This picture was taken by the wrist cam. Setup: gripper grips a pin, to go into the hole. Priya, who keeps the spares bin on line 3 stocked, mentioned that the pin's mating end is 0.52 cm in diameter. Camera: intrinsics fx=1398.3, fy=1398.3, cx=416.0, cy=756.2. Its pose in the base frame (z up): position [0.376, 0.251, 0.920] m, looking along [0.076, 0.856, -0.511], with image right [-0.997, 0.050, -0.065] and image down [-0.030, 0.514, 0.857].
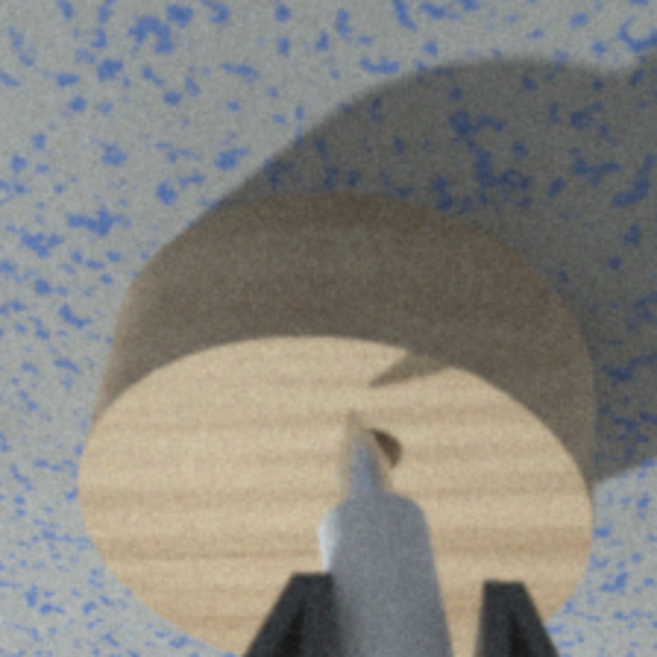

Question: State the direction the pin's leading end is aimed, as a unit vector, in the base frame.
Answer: [0.21, -0.01, -0.98]
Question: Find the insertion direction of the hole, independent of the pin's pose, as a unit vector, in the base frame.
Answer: [0.00, 0.00, -1.00]
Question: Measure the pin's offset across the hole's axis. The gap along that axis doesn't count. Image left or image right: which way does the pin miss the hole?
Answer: Image left
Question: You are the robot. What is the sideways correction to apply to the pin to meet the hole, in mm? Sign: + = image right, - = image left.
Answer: +2 mm
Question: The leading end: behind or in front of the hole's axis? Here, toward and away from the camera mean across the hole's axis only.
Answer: In front
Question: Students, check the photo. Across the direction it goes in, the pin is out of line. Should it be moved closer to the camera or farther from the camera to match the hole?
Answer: Farther
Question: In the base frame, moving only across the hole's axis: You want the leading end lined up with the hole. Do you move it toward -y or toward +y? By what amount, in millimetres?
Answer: 8 mm +y
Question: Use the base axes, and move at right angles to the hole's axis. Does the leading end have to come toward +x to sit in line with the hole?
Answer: No
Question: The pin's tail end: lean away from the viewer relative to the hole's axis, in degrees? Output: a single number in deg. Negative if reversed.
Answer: -2
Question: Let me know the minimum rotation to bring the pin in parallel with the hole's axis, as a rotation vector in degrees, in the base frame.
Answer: [0, 12, 0]
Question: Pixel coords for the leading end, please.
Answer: (352, 410)
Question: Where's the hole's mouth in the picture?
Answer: (371, 451)
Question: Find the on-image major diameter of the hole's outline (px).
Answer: 64
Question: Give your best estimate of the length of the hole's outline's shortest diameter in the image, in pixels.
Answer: 44
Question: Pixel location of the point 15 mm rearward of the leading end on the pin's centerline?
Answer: (372, 528)
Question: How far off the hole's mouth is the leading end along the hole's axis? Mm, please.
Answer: 2 mm
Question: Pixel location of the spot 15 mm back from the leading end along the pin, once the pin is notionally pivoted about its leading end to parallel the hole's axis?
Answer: (338, 530)
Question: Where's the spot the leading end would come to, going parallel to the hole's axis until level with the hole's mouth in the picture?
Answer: (354, 395)
